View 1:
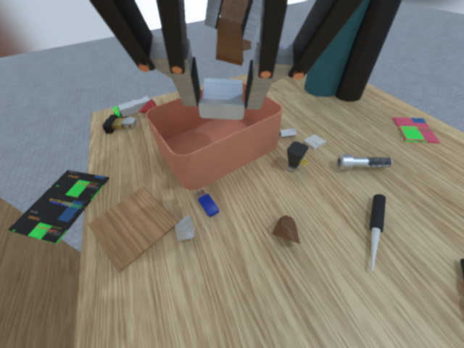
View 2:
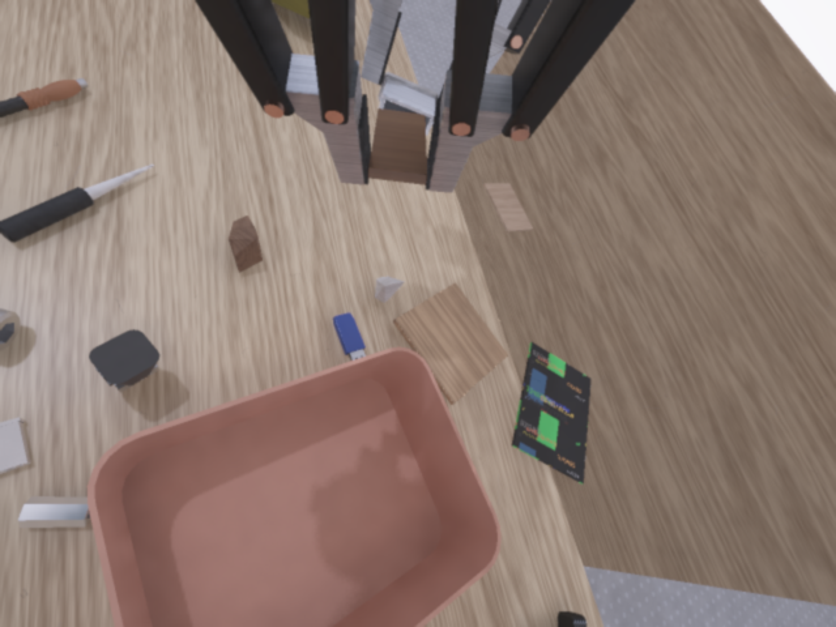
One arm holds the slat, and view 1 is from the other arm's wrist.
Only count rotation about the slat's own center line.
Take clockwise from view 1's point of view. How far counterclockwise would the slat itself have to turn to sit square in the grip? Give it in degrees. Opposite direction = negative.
-2.9
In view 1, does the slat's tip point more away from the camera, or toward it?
Toward
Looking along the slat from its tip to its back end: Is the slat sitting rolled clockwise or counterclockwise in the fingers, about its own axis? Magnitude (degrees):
2.9 degrees counterclockwise
